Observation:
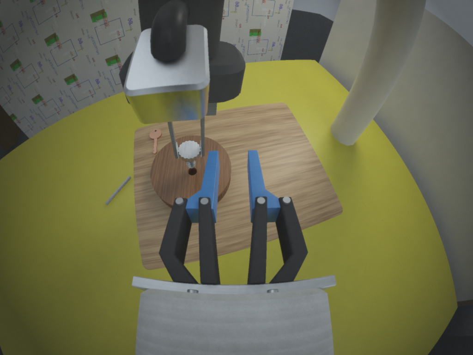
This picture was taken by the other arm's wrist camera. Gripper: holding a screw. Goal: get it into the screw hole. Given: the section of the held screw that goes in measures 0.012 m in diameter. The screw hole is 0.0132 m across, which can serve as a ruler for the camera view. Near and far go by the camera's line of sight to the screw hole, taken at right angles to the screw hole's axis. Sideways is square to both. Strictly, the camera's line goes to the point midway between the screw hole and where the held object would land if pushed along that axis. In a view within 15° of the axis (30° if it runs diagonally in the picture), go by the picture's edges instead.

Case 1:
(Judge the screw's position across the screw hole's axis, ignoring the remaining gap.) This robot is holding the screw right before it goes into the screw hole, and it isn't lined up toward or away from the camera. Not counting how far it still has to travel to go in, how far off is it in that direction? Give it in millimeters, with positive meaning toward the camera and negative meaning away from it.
-4 mm
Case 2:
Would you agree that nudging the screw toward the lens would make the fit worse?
No
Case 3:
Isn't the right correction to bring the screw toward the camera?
Yes
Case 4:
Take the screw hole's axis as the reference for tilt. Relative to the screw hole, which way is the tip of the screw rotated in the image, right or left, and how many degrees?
Left, 4 degrees
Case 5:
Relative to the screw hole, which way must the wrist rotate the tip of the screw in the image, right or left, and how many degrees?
Right, 4 degrees
